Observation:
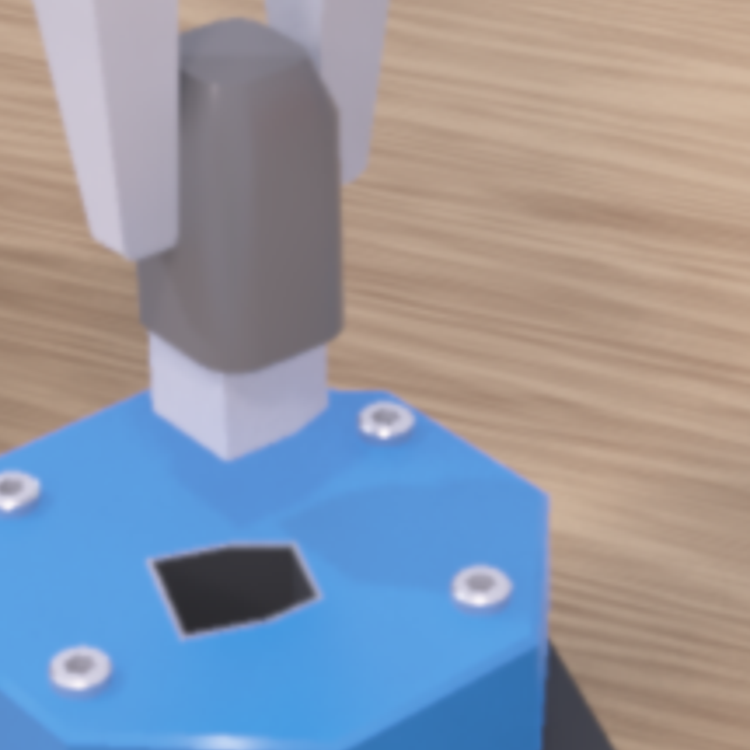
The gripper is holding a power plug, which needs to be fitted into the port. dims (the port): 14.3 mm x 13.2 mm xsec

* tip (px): (246, 414)
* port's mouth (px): (236, 584)
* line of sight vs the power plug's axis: 59°
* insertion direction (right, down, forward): [0.00, 0.89, 0.45]
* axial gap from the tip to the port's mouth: 12.3 mm
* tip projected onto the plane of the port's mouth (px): (249, 513)
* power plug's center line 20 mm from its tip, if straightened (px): (240, 245)

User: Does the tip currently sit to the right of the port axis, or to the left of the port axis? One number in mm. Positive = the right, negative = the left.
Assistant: 1.6

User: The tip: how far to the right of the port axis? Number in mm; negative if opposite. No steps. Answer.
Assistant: 1.6

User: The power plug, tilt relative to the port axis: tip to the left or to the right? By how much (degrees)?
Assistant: 0°

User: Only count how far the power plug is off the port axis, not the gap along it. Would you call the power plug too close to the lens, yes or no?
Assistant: No

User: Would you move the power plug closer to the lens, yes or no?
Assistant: Yes

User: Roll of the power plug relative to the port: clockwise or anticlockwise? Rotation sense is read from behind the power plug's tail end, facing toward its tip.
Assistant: anticlockwise

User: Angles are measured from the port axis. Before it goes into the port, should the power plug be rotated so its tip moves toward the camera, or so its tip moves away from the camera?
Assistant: It should be rotated so its tip moves away from the camera.

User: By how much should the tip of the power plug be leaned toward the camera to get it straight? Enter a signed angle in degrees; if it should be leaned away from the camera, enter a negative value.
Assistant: -2°
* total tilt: 2°
